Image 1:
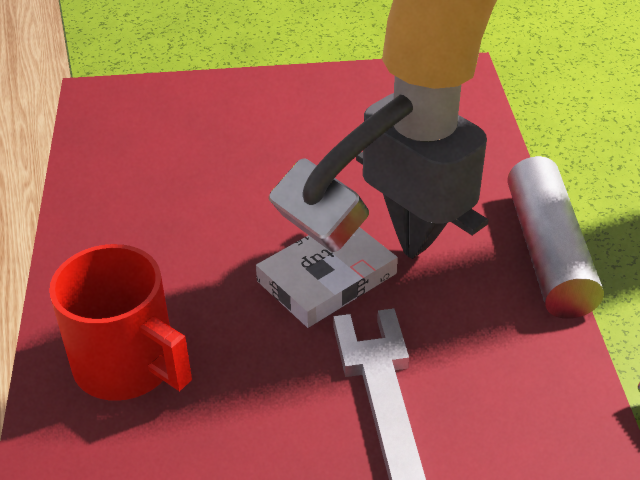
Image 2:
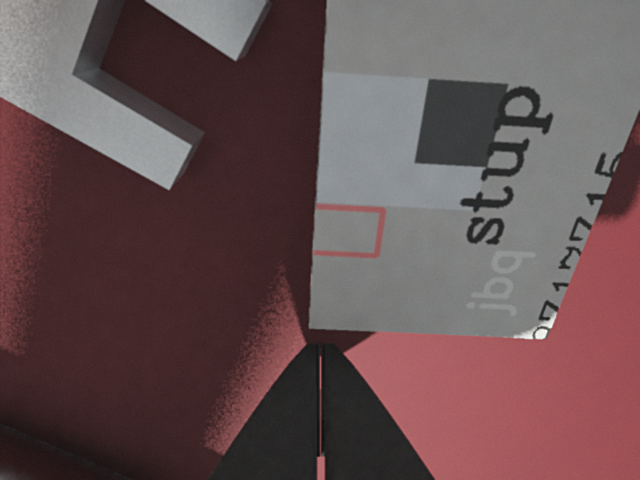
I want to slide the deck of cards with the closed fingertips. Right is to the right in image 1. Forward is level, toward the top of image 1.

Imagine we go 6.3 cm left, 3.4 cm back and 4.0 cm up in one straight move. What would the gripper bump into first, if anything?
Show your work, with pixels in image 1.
Path of the gripper's tip: [414, 252] to [332, 245]
Height above the table: 0.5 cm to 4.5 cm
After 1.8 cm, a finger hits the deck of cards at [386, 249].
Answer: The deck of cards
